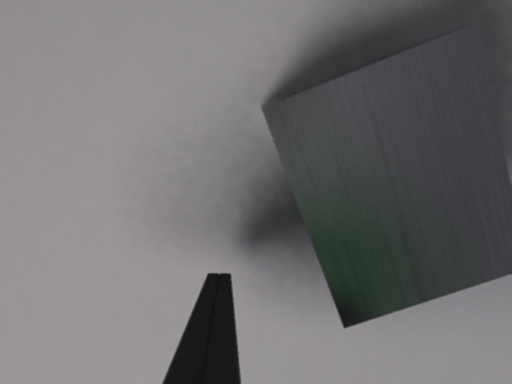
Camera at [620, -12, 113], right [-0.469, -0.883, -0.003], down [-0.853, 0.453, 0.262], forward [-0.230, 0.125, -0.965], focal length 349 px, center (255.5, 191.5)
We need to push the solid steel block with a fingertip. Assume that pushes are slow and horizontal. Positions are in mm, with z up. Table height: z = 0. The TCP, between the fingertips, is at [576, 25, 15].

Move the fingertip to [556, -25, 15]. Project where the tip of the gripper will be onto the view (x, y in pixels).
[390, 264]

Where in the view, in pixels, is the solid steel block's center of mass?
[380, 178]

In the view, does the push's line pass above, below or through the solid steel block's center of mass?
Below it

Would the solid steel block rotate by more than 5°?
Yes.
